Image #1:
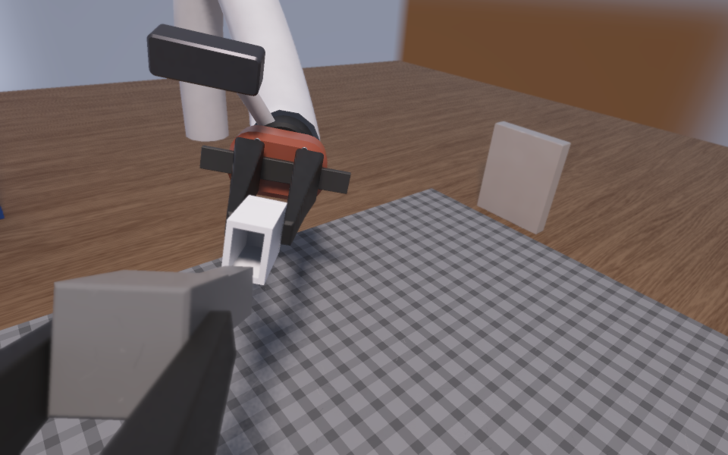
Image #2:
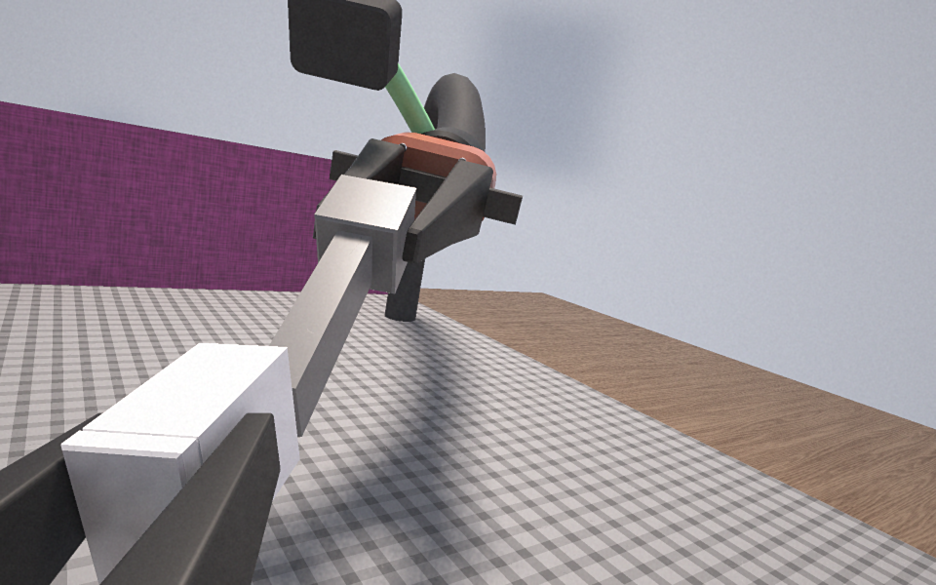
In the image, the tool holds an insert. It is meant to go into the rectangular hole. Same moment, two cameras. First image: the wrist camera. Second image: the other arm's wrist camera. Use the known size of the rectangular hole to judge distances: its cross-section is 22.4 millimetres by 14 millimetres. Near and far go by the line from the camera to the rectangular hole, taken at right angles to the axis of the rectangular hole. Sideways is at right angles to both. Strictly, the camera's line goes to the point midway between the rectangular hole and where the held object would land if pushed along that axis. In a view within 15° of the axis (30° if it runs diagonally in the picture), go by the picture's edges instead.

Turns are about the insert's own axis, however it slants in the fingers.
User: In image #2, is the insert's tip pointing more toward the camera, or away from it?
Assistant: toward

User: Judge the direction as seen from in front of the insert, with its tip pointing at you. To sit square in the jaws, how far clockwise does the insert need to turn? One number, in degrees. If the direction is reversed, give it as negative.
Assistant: +3

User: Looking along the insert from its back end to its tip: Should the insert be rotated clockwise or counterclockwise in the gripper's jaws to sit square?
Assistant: counterclockwise

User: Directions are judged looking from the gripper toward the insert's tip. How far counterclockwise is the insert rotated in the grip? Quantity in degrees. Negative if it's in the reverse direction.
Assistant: -3

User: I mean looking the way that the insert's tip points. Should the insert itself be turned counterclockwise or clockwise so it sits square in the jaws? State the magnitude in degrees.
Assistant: 3° counterclockwise
